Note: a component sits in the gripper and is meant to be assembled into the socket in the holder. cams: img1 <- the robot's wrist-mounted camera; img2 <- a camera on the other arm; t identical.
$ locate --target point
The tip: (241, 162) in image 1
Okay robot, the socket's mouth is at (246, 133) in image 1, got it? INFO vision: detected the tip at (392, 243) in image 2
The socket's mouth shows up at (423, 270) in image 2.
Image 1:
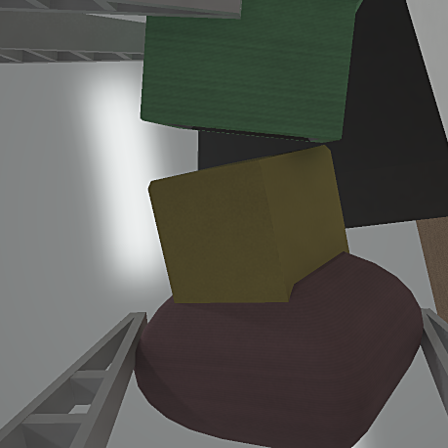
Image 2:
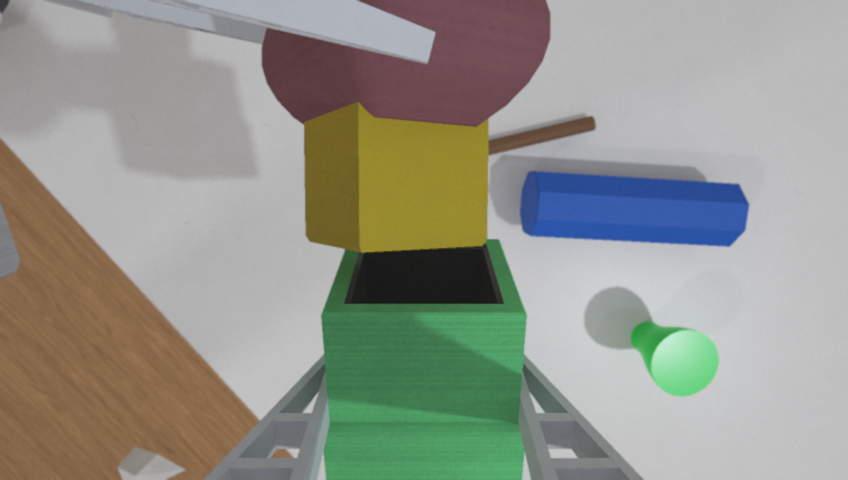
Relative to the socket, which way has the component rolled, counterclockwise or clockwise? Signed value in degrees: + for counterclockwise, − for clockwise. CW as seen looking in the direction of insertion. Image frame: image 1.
31.6
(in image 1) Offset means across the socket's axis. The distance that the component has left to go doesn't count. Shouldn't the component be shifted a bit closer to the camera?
No
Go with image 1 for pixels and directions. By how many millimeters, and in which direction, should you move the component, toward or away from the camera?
6.9 mm away from the camera
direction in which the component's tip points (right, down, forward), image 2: [0.00, 1.00, 0.08]
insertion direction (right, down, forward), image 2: [0.00, 0.93, 0.37]
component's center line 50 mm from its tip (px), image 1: (285, 374)
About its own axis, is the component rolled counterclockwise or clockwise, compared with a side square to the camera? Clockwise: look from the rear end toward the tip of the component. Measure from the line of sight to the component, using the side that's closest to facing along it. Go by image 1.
counterclockwise
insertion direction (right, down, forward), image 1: [0.10, -0.99, -0.12]
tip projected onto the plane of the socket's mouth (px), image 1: (243, 132)
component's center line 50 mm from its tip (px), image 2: (392, 10)
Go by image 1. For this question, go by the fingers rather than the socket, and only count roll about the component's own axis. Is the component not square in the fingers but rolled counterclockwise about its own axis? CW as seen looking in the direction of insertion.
yes
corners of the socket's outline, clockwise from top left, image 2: (364, 245), (483, 245), (498, 301), (349, 301)
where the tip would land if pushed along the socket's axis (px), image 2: (393, 270)
